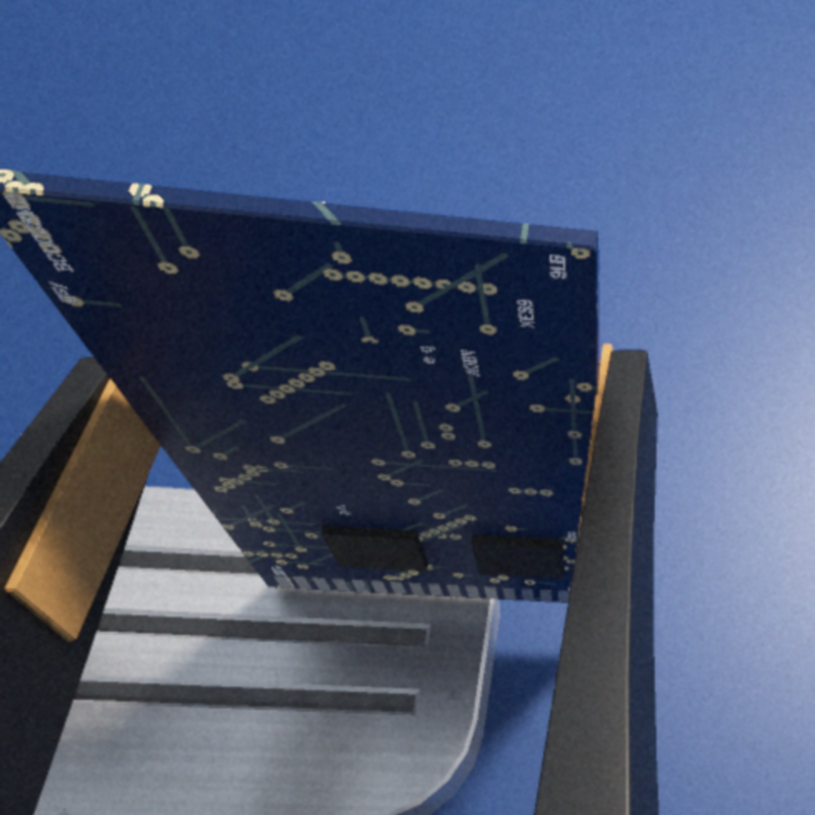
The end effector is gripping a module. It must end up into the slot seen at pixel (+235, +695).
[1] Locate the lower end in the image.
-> (439, 590)
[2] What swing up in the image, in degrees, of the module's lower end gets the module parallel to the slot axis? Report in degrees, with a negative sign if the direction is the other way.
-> 0
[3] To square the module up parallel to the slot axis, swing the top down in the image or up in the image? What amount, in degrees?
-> 0°
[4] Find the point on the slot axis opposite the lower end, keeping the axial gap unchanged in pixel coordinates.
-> (230, 690)
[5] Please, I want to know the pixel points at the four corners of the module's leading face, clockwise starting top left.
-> (272, 574), (601, 592), (600, 605), (268, 588)
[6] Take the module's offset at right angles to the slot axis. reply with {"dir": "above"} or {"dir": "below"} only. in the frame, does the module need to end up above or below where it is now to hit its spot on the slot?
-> {"dir": "below"}
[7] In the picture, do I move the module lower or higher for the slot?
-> Move it lower in the picture.
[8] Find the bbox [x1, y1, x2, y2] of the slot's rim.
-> [44, 678, 415, 711]
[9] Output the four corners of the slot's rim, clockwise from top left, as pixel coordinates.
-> (51, 678), (415, 692), (412, 711), (44, 697)
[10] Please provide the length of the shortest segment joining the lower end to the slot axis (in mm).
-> 22.9
